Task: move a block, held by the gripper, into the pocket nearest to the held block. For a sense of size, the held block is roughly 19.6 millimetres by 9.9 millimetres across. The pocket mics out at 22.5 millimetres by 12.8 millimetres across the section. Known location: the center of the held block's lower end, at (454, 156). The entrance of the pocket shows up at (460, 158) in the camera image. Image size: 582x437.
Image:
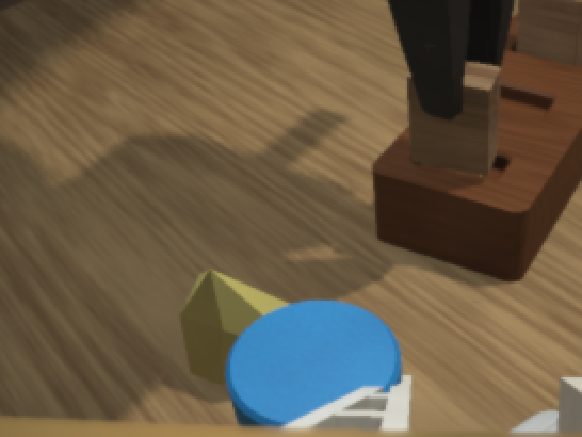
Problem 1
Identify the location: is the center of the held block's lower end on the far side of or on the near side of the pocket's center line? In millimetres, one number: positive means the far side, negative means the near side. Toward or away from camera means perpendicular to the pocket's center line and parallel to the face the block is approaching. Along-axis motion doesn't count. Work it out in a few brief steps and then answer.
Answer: Leading end at (454, 156), pocket at (460, 158)
Gap along the axis ≈ 2.7 mm
Pushed straight in, it lands at (453, 165)
Its miss has a component of 7.3 px to the near side
Scale that way ≈ 2.29 px/mm
Offset = 7.3 / 2.29 = 3.2 mm
=> -3.2

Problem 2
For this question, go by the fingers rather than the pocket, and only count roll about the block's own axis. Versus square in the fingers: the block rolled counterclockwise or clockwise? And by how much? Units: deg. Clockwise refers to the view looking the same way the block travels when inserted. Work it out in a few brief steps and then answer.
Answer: Across its leading end, its midline runs from (416, 149) to (492, 164)
Square in the fingers, that would run from (419, 144) to (489, 169)
So it's rolled about 12° counterclockwise
=> Counterclockwise, 12 degrees

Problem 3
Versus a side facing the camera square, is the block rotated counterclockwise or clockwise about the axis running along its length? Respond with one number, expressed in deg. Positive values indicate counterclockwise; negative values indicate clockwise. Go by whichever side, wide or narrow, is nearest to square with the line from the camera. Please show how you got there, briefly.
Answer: Across its leading end, its midline runs from (416, 149) to (492, 164)
Square to the camera, that would run from (414, 156) to (494, 156)
So it's rolled about 16° clockwise
=> -16

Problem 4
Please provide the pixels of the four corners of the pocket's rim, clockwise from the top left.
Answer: (431, 135), (512, 156), (492, 183), (409, 160)

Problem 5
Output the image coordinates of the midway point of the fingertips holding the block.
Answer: (462, 97)

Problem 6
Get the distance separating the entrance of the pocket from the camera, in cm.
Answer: 21.6 cm

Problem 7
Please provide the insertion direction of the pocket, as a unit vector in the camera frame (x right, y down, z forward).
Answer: [0.03, 0.68, 0.73]

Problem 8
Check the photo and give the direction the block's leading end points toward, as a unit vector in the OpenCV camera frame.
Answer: [0.04, 0.62, 0.79]

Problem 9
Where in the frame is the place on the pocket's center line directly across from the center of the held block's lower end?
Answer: (460, 149)
